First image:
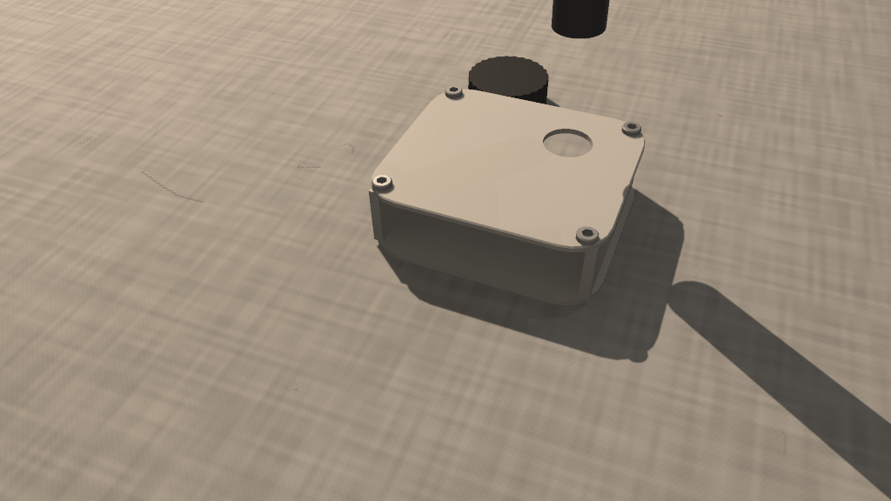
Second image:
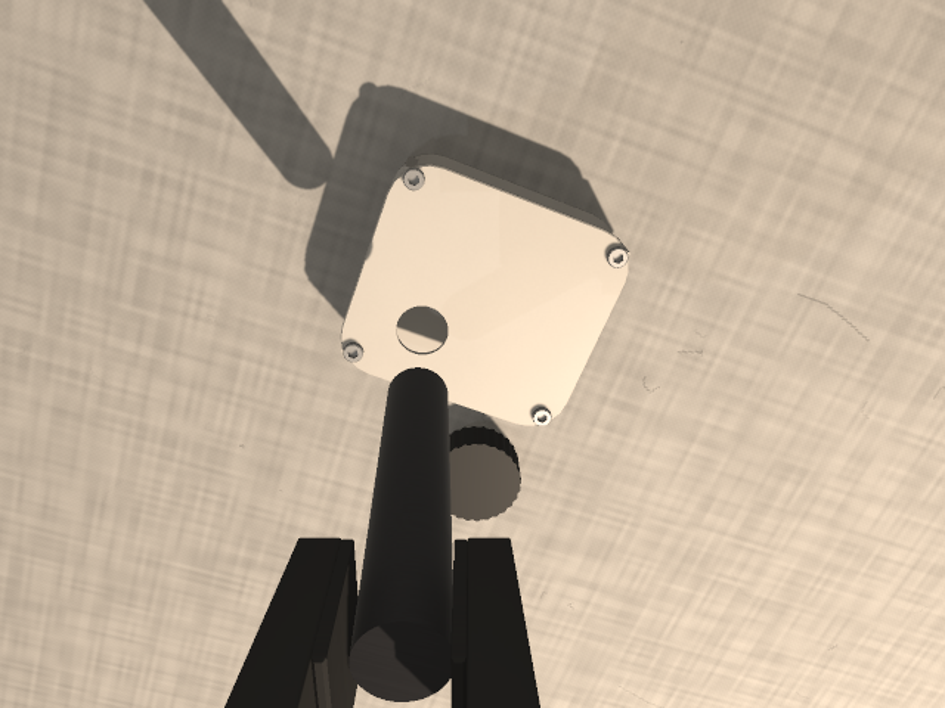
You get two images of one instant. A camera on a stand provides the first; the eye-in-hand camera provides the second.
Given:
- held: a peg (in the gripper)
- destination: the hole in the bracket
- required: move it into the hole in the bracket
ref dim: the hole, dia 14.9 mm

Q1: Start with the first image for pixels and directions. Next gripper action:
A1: Move the peg 1 mm right and 3 mm closer to the camera. Then guide it straight in.
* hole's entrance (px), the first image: [567, 142]
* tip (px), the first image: [578, 26]
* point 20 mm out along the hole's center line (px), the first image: [575, 83]
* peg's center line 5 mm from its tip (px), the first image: [580, 8]
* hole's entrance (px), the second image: [422, 330]
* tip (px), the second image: [417, 395]
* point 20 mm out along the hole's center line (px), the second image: [418, 357]
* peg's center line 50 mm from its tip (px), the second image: [411, 514]
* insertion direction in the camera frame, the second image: [-0.01, -0.40, 0.92]
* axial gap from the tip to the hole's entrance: 36 mm
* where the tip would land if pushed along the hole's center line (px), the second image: [424, 341]
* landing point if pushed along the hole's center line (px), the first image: [565, 136]
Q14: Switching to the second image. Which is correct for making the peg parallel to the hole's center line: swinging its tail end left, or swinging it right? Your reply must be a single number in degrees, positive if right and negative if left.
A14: -1
